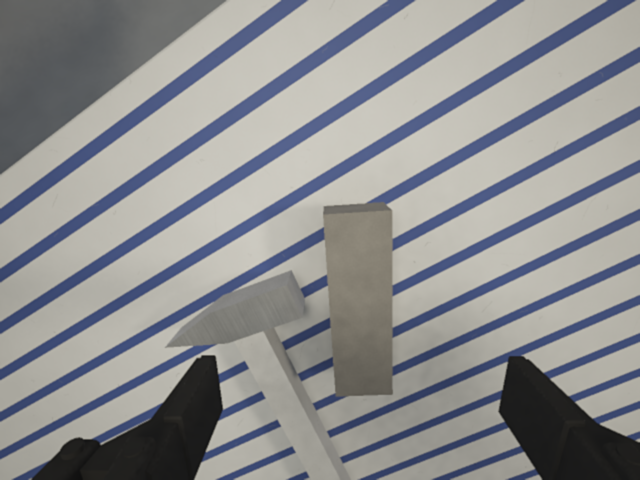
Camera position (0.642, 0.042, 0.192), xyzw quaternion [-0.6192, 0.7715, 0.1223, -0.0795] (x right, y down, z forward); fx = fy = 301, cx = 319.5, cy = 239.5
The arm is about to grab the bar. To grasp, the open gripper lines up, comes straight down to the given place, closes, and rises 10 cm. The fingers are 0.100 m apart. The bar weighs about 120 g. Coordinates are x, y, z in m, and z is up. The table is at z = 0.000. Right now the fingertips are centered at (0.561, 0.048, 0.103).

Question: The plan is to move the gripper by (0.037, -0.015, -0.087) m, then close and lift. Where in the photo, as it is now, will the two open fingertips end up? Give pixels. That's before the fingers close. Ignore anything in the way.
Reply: (275, 221) and (444, 219)

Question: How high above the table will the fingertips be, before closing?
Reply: 0.016 m

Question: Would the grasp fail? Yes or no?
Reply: No
